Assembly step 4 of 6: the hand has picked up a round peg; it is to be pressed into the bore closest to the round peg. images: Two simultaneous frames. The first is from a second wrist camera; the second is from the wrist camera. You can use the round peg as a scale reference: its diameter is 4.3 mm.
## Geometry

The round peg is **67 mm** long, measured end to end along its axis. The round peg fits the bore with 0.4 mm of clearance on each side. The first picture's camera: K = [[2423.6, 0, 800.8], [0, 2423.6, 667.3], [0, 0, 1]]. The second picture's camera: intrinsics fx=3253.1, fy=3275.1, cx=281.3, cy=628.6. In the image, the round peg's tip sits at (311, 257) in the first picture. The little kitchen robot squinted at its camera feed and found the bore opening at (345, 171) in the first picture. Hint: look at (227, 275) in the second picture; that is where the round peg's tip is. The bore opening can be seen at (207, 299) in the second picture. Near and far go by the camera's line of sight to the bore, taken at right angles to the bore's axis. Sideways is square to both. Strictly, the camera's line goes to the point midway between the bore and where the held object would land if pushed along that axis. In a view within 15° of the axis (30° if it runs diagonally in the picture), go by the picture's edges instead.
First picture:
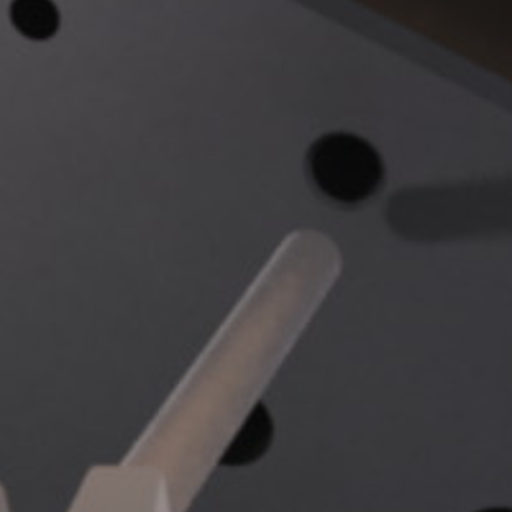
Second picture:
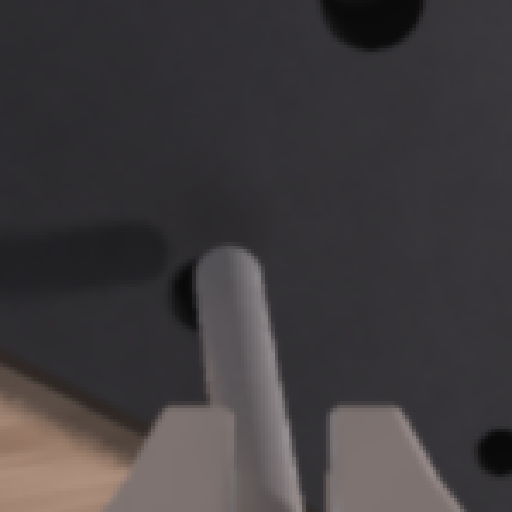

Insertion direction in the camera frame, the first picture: [0.02, -0.54, 0.84]
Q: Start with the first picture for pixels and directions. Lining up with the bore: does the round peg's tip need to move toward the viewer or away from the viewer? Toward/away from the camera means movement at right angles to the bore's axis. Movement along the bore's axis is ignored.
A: Toward
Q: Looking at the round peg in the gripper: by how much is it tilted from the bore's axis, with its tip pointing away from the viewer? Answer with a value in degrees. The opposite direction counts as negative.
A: 2
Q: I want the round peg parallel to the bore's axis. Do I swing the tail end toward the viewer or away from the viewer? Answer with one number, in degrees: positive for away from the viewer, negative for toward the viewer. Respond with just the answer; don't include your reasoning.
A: 2
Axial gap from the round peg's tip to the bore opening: 7.1 mm
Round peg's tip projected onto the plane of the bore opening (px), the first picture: (331, 217)
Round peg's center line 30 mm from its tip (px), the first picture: (190, 433)
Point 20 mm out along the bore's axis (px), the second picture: (207, 384)
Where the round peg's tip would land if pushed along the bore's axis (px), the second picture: (226, 248)
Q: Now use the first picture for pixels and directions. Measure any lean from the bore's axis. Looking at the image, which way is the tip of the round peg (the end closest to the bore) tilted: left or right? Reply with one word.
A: right
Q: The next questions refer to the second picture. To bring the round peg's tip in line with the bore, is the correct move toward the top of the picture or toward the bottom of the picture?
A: Down
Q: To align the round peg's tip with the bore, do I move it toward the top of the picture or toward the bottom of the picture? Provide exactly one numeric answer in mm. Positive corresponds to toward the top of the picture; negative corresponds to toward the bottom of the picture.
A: -3.5
